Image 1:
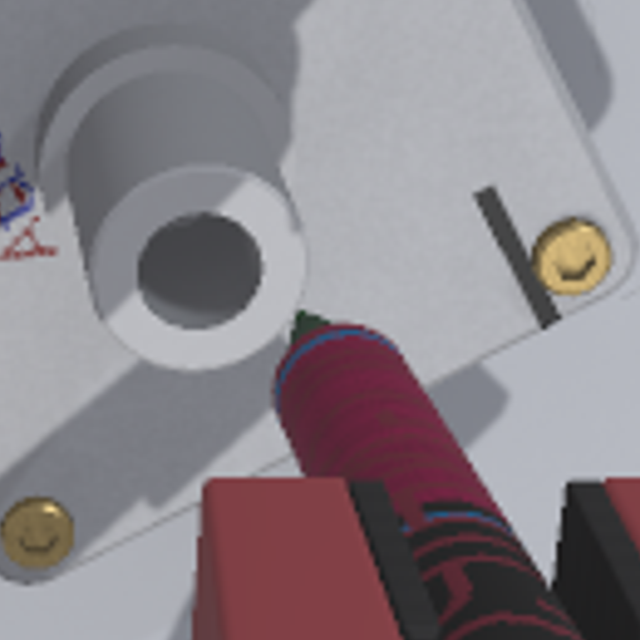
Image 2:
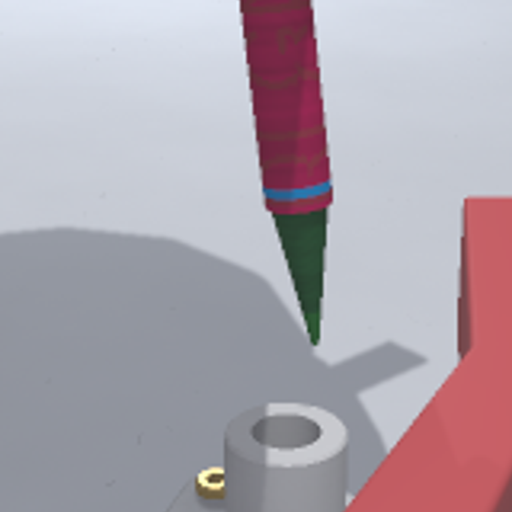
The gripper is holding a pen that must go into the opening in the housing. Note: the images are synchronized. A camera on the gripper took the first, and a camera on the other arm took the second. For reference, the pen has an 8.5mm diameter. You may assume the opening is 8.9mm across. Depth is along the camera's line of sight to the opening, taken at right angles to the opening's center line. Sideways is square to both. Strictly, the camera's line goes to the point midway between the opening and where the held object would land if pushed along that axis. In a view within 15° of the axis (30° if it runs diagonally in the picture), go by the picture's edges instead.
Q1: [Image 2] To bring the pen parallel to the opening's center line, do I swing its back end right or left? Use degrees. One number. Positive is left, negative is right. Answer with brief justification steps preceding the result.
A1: Leading end at [315, 344]
30 mm back along its center line: [288, 114]
If it were straight, that would be at [319, 119]
The difference has a component of 31.0 px left
At about 8.32 px/mm, that's 31.0 / 8.32 = 3.7 mm
Its back end leans asin(3.7 / 30) = 7° that way, so its leading end points right
Final answer: -7
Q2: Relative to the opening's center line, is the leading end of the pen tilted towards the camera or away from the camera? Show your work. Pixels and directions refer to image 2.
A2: If it were straight, the pen would be seen about 64° from end-on
It's seen about 69° from end-on
Its back end leans 69 - 64 = 5° away from the camera, so its leading end points towards the camera
Final answer: towards
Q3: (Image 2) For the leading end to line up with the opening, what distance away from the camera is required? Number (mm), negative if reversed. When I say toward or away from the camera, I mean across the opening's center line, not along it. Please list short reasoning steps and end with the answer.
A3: Image 2: leading end at [315, 344], opening at [286, 431]
Image 1: leading end at [301, 316], opening at [199, 271]
Let g be the gap along the axis, d the offset away from image 2's camera, and s the offset to the right in image 2
s ≈ 3.6 mm
In image 2 it looks 10.9 mm out along the axis: 0.87 g + 0.5 d - 0.01 s = 10.9
In image 1 it looks 5.6 mm across the axis (right is positive): 0.89 d + 0.46 s = 5.6
Solving: g = 10.0 mm, d = 4.4 mm
Final answer: -4.4
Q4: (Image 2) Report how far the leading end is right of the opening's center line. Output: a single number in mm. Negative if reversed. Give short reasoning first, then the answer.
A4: Leading end at [315, 344], opening at [286, 431]
Gap along the axis ≈ 10.1 mm
Pushed straight in, it lands at [314, 414]
Its miss has a component of 27.6 px right
Scale that way ≈ 7.76 px/mm
Offset = 27.6 / 7.76 = 3.6 mm
Final answer: 3.6
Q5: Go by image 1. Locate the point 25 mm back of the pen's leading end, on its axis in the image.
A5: [356, 418]
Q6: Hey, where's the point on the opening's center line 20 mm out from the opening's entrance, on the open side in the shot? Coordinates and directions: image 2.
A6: [287, 287]
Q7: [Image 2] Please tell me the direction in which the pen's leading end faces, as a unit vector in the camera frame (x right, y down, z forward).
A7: [0.11, 0.95, 0.29]
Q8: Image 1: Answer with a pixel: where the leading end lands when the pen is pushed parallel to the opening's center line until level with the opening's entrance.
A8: [280, 260]
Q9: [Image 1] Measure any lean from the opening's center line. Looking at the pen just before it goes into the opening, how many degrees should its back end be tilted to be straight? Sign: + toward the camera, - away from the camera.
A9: -9°
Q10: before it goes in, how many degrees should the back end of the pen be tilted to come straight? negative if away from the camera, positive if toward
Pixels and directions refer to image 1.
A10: -9°
